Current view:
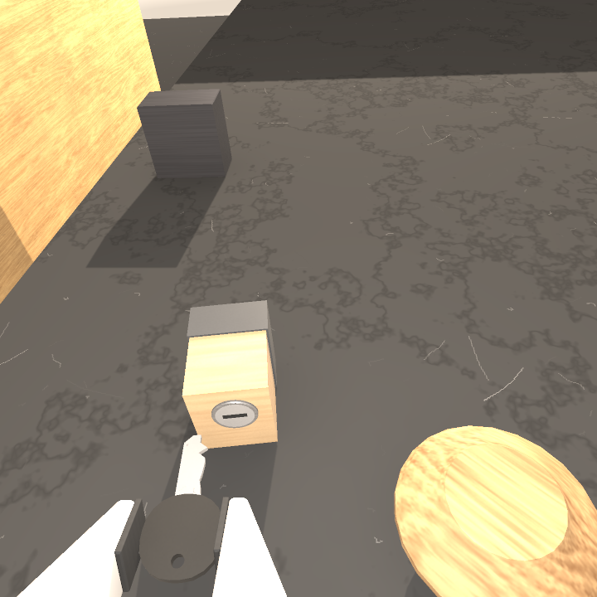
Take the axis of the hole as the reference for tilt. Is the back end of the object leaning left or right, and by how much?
Left, 3°
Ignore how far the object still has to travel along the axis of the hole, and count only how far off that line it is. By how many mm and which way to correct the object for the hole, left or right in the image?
13.0 mm right
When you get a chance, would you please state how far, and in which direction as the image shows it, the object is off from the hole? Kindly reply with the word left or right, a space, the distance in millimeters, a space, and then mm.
left 13.0 mm
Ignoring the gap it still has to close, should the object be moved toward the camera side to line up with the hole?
Yes
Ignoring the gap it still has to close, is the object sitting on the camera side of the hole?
No
